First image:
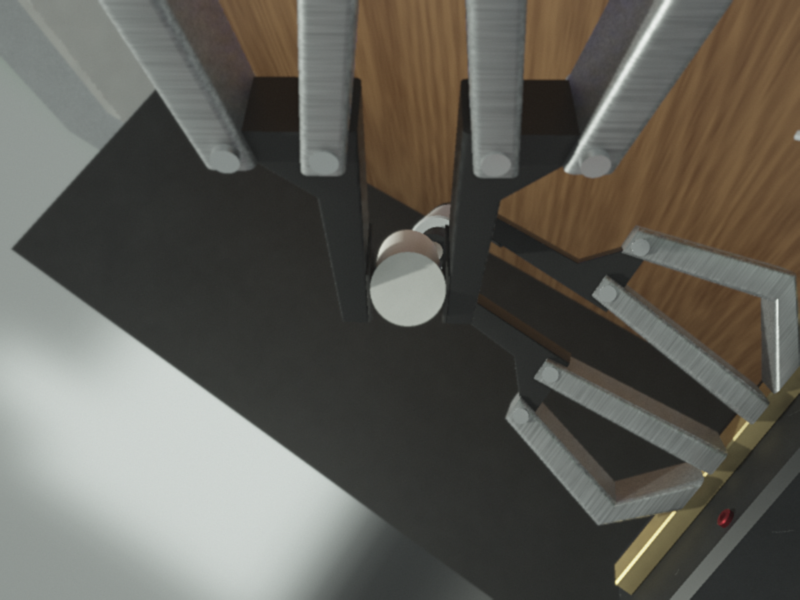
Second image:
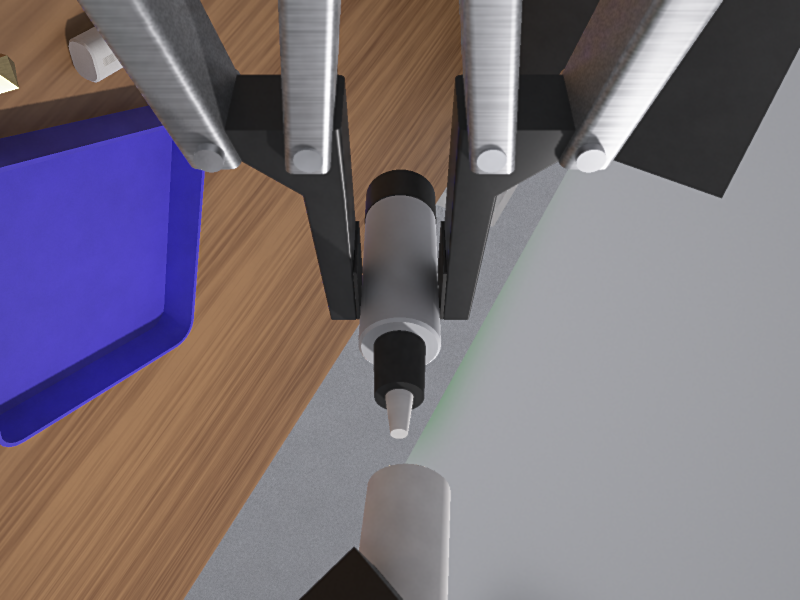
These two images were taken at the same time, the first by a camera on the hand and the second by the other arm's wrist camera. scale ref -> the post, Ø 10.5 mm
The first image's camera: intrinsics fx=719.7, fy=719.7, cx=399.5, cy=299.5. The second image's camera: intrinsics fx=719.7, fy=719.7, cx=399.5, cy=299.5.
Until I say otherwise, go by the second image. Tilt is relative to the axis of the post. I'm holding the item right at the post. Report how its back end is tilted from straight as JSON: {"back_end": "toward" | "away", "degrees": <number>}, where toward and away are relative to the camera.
{"back_end": "toward", "degrees": 6.9}

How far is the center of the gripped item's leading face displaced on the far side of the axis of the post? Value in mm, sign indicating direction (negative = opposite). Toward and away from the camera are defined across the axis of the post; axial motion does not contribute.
3.7

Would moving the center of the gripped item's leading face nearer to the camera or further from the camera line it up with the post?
nearer

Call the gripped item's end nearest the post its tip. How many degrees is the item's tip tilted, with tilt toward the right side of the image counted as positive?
4.1°

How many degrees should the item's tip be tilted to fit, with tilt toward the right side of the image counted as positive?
-4.1°

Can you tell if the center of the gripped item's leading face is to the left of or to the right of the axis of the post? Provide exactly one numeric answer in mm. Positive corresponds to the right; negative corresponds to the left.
1.8

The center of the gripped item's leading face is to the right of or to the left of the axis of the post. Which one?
right
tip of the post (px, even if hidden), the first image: (429, 256)
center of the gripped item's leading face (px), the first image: (408, 259)
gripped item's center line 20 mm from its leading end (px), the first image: (408, 274)
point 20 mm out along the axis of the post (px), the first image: (419, 269)
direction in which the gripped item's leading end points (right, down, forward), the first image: [0.01, -0.21, 0.98]
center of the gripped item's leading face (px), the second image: (408, 488)
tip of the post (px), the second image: (399, 433)
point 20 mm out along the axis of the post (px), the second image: (398, 540)
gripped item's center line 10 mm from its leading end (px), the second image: (404, 539)
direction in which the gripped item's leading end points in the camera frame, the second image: [0.08, -0.63, 0.77]
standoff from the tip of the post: 8.9 mm
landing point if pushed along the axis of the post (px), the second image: (408, 445)
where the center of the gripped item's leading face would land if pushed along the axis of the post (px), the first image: (413, 254)

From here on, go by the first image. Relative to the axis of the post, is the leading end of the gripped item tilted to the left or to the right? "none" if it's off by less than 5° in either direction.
left
